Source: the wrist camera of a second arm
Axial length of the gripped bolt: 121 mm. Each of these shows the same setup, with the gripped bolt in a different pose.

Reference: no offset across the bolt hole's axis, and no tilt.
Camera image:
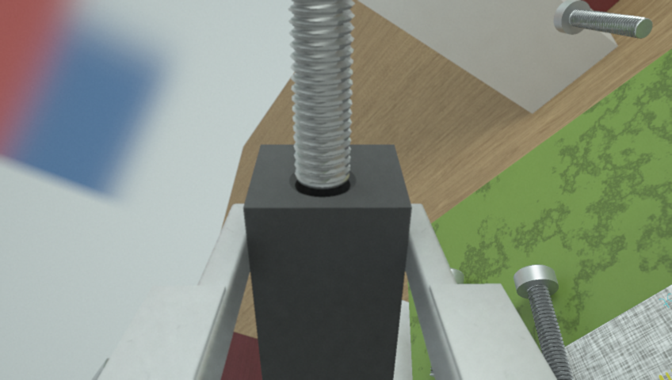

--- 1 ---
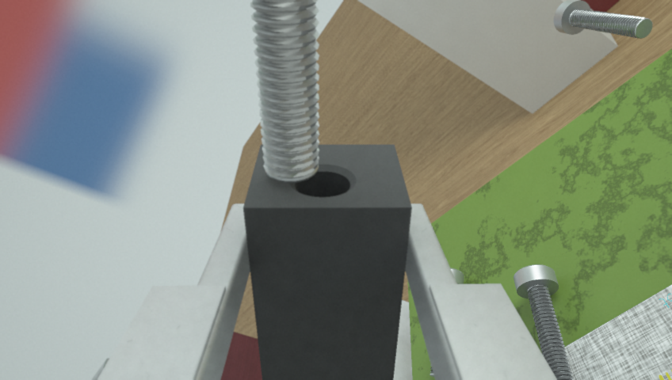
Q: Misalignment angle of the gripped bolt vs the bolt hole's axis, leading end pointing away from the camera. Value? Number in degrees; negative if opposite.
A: 5
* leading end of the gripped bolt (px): (291, 168)

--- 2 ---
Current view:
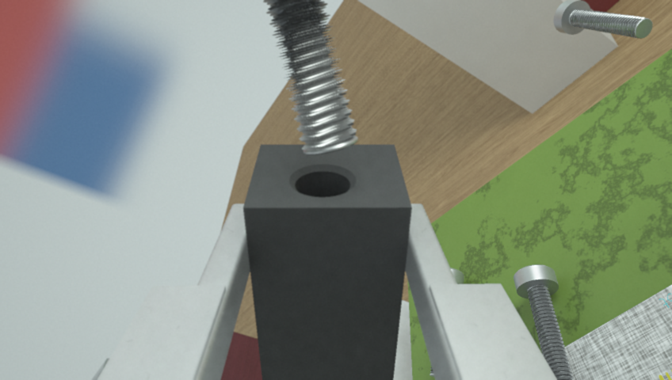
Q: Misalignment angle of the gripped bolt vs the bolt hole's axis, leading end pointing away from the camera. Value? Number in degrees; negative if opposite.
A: -15
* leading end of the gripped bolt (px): (331, 147)
